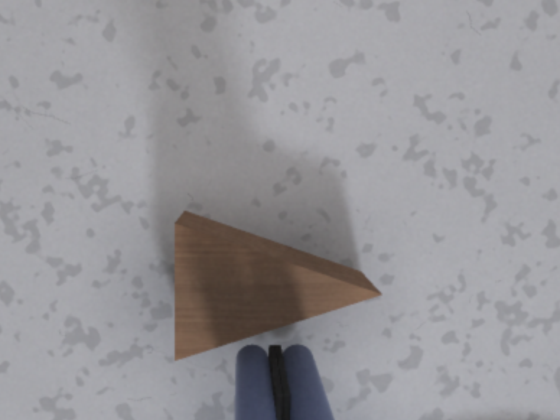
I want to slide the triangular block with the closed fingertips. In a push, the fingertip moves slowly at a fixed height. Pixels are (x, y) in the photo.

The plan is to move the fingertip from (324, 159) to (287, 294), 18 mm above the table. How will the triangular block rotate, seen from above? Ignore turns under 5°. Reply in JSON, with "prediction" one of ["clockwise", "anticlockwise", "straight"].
{"prediction": "clockwise"}
